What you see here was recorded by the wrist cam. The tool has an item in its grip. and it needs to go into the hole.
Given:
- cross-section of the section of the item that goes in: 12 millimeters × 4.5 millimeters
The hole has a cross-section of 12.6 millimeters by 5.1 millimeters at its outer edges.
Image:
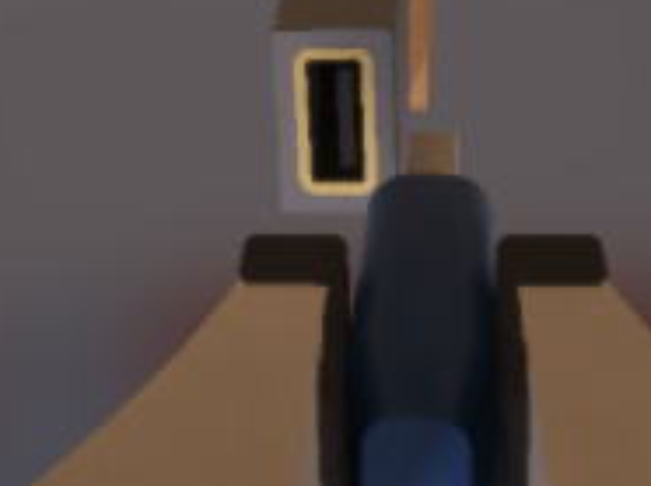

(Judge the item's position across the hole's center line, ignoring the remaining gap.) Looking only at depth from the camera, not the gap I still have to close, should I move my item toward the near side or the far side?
Toward the near side.
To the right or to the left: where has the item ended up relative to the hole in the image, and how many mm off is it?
To the right, 9.6 mm
